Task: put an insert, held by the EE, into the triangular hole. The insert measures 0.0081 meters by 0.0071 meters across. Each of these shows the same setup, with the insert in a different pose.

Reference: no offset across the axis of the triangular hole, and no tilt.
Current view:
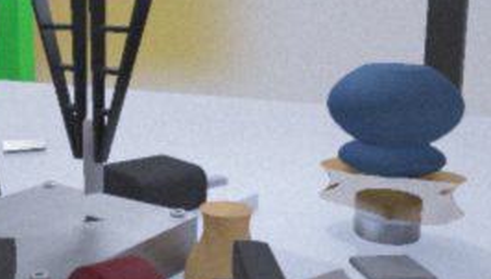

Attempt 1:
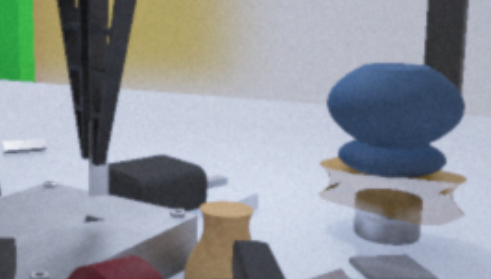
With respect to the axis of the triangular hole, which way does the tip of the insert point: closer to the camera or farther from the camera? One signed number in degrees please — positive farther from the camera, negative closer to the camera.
1
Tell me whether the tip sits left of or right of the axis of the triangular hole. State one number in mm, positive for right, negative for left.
1.5
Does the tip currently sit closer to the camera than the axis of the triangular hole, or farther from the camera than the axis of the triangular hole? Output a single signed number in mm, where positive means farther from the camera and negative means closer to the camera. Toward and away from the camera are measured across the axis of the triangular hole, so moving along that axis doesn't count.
-1.8

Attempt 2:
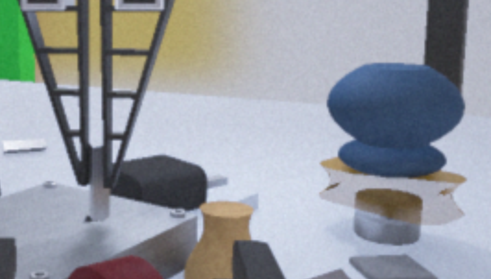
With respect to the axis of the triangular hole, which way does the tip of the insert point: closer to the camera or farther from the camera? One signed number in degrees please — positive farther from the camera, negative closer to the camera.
0
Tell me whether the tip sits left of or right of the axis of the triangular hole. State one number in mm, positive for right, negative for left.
2.1
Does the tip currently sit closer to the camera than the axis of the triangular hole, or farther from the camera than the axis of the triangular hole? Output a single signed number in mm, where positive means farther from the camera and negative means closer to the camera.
-7.6
